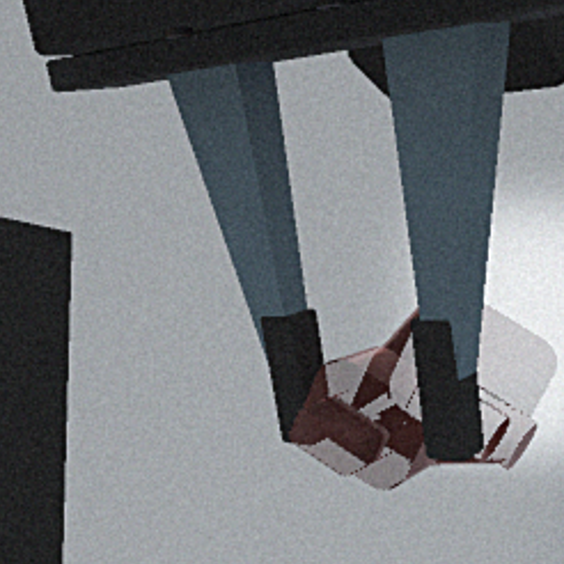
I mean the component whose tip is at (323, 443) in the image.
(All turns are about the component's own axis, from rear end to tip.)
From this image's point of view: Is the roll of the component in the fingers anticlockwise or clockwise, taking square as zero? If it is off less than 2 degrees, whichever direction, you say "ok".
clockwise
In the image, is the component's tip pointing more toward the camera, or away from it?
toward
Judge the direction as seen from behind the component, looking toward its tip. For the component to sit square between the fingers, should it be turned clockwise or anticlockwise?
clockwise
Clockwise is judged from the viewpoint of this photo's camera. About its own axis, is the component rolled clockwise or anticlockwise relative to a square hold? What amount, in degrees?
30 degrees clockwise
